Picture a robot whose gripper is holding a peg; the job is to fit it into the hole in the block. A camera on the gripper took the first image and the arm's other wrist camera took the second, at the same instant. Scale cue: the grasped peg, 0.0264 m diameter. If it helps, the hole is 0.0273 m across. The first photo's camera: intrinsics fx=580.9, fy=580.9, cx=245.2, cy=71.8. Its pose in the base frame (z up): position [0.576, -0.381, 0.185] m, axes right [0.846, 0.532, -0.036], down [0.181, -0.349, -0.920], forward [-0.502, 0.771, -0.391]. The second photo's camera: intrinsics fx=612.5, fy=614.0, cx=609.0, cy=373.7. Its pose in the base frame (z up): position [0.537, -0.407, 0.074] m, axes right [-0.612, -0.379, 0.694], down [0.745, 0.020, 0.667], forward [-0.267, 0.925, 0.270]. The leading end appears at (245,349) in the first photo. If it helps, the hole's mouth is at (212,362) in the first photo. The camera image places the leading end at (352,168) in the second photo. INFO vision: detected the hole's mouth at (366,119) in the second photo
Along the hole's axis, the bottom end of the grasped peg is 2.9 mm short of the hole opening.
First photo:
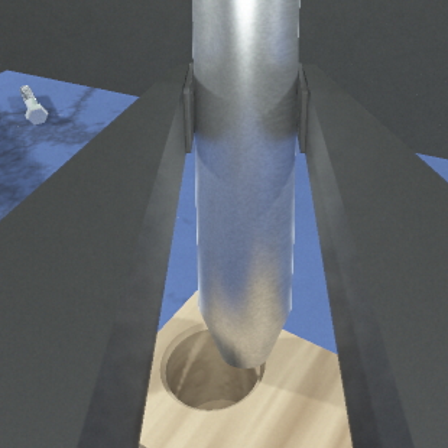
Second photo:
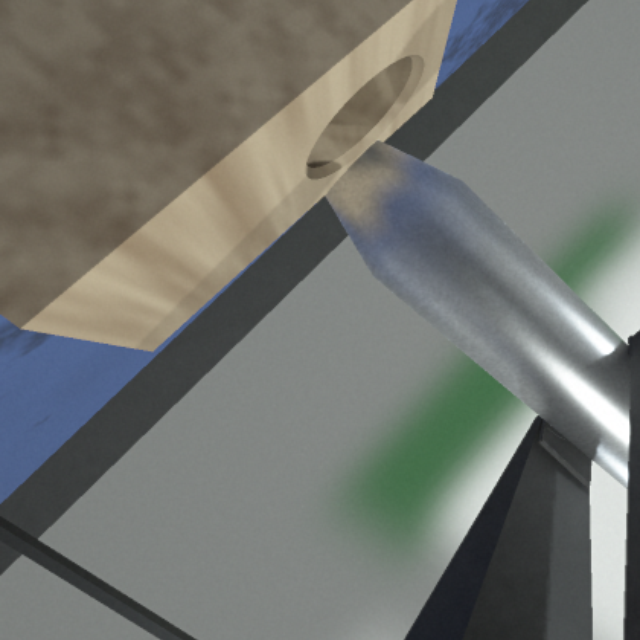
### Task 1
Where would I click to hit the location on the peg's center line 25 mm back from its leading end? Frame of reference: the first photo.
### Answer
(245,272)

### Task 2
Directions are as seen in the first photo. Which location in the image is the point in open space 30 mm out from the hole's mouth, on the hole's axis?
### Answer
(206,281)

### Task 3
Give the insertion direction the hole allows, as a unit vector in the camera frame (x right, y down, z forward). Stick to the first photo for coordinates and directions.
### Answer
[0.04, 0.92, 0.39]

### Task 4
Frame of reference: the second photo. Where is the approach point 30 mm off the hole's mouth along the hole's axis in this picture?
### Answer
(488,238)

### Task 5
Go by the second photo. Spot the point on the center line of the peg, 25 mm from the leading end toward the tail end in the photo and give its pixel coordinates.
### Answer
(452,259)

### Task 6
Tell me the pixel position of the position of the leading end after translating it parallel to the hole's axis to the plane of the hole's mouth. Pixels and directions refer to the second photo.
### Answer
(339,156)

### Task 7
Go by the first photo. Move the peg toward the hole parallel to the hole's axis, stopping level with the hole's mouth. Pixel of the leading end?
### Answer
(245,357)

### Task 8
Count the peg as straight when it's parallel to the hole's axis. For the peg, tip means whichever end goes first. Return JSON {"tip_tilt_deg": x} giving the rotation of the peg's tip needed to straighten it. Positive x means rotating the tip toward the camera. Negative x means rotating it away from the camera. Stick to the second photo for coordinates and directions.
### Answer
{"tip_tilt_deg": -10}

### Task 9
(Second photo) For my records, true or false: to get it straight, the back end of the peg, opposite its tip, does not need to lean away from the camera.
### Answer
True

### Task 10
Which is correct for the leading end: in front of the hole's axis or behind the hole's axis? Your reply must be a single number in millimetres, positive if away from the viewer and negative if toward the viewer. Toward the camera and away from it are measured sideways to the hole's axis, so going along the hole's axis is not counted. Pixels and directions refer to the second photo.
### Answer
+4.2
